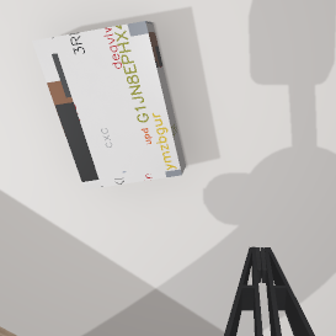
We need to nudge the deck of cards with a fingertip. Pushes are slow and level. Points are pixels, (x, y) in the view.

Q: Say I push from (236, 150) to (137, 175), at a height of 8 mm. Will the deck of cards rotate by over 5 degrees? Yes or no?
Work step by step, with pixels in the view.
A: In the view, it goes mostly left.
The center of mass is at (117, 110).
The push's line passes below the center of mass.
Pushing left, below the center of mass, turns it clockwise.
Answer: Yes
